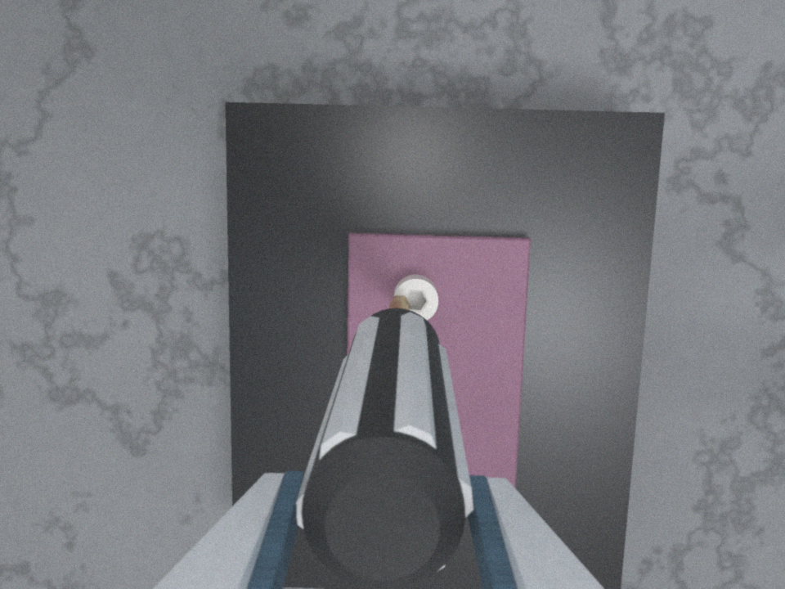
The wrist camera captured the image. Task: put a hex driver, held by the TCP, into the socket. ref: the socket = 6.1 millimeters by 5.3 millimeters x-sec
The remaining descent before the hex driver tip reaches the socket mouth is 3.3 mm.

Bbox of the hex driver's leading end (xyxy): [390, 295, 409, 312]
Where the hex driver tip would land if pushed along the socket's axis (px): [400, 301]
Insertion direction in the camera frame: [0.02, -0.19, 0.98]
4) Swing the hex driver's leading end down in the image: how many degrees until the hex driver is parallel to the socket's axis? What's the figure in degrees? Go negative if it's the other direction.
-0.5
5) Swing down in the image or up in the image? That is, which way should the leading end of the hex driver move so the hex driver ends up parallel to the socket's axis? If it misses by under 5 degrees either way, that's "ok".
ok
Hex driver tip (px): [399, 303]
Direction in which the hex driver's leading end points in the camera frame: [0.02, -0.18, 0.98]
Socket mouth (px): [415, 301]
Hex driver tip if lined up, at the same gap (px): [415, 303]
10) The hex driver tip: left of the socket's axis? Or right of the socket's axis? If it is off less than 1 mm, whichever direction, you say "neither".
Left
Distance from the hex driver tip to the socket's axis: 4.5 mm
